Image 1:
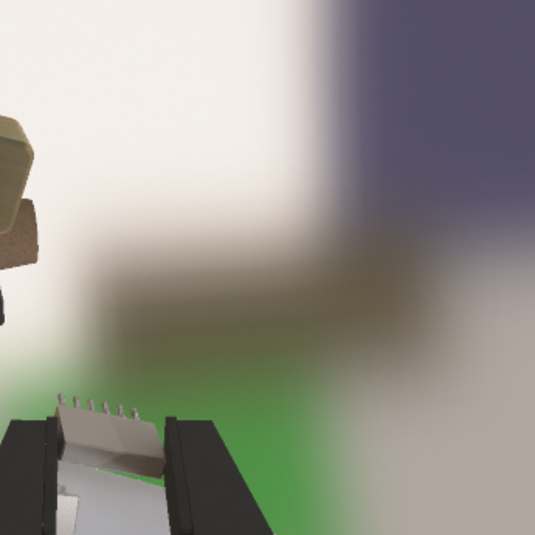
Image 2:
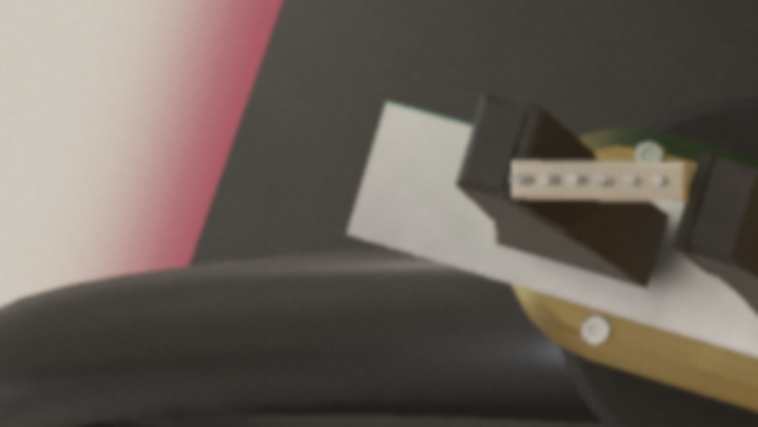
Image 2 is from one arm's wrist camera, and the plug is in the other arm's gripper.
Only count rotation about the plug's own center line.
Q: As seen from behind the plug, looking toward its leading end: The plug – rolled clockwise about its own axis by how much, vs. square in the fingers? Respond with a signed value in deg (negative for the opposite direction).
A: 15

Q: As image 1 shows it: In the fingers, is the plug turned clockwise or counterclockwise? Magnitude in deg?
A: clockwise, 15 deg

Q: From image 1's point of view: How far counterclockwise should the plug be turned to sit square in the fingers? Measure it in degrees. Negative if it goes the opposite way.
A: 15

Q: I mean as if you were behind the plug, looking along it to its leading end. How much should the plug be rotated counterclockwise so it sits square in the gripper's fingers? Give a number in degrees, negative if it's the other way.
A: 15
